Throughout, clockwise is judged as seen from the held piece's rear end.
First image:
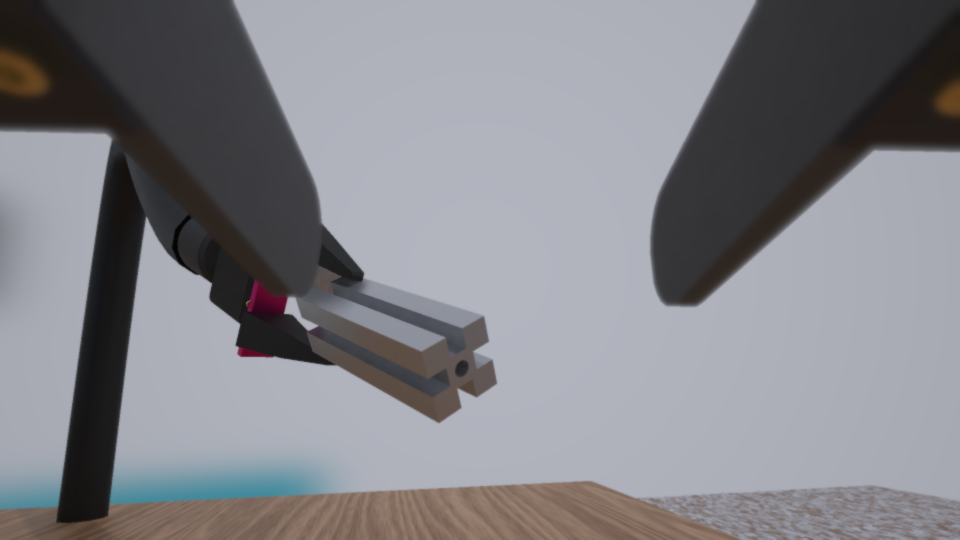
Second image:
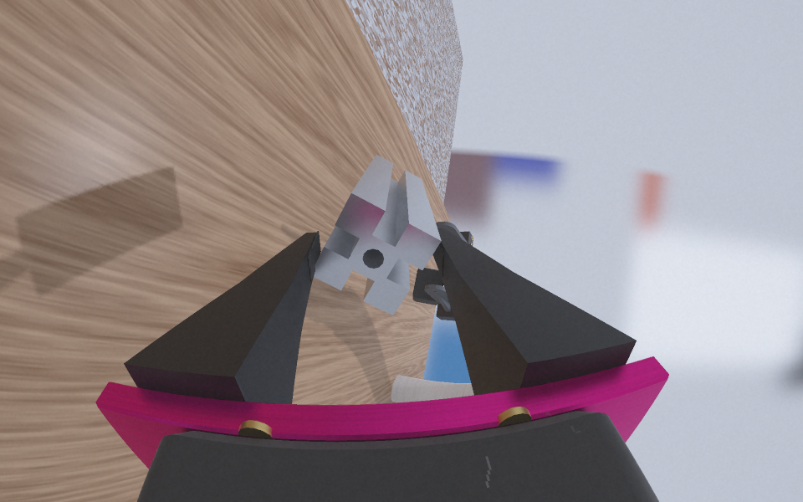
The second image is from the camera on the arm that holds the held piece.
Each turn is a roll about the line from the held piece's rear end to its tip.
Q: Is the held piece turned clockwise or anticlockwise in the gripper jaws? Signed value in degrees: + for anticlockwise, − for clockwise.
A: -29

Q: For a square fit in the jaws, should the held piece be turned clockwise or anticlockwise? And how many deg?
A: anticlockwise, 29°
